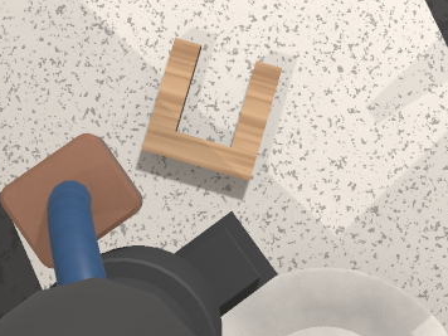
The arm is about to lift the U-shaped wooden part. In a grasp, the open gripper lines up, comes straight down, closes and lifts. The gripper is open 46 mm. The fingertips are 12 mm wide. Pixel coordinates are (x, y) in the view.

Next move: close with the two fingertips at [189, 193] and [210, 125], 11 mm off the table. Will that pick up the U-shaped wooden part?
Yes.
